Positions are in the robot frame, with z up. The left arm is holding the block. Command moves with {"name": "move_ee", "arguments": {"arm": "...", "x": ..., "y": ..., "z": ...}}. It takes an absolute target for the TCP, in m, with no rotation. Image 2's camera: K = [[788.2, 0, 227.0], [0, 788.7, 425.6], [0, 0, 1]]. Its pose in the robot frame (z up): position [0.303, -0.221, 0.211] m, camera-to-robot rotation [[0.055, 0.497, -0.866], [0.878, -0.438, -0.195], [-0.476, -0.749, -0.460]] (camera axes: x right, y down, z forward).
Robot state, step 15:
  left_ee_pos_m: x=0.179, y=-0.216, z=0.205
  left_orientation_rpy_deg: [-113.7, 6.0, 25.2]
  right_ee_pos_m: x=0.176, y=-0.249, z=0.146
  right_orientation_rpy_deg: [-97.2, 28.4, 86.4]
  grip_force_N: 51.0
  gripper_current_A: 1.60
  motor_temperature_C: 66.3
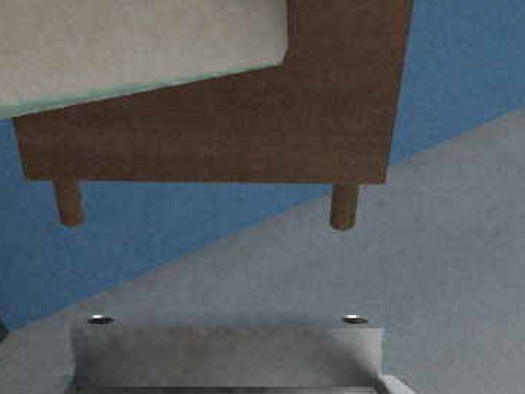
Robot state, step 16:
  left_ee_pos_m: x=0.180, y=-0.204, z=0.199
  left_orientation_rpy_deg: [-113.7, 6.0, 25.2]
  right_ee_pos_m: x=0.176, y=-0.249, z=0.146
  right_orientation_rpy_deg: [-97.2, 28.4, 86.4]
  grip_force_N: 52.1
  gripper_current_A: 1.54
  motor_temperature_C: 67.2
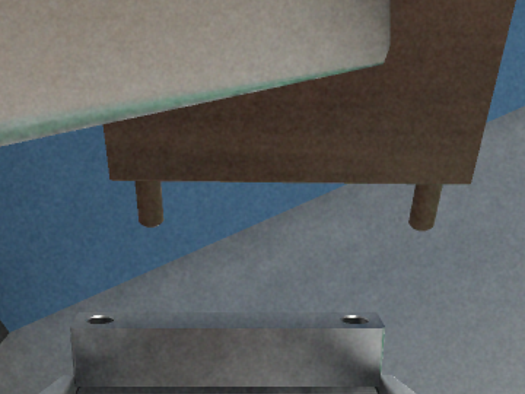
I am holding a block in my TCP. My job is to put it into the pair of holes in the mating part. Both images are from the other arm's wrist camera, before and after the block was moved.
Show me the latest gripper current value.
1.54 A
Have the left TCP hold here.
{"name": "move_ee", "arguments": {"arm": "left", "x": 0.180, "y": -0.204, "z": 0.199}}
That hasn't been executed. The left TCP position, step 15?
x=0.179, y=-0.216, z=0.205
